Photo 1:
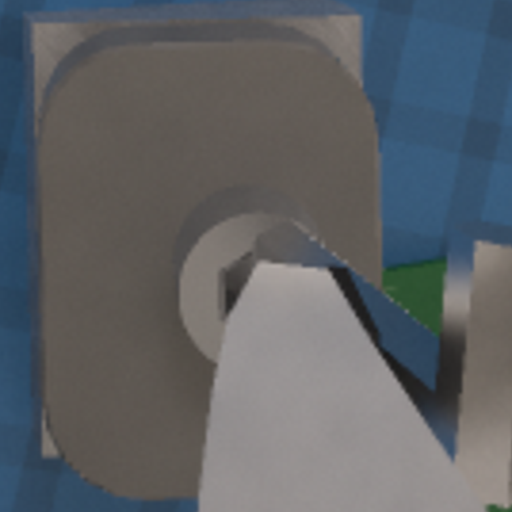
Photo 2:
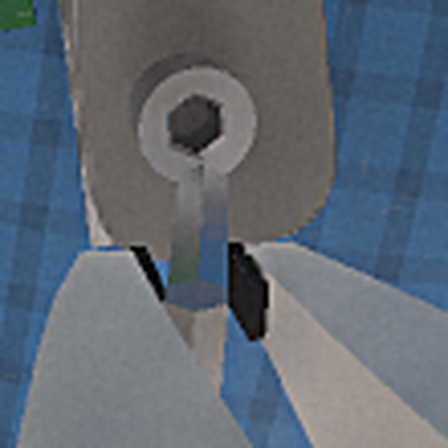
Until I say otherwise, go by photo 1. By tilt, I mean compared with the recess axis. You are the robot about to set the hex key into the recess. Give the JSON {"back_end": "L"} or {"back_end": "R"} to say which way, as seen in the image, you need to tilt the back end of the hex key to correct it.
{"back_end": "L"}
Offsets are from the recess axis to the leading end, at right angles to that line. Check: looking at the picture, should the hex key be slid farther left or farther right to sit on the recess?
Farther left
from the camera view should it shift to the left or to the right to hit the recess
to the left
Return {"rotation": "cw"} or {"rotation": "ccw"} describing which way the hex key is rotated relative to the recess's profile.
{"rotation": "cw"}
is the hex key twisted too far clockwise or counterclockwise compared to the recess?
clockwise
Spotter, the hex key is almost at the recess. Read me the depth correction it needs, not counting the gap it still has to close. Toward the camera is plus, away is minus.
-6 mm
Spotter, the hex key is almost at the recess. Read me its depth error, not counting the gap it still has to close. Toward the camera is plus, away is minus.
+6 mm
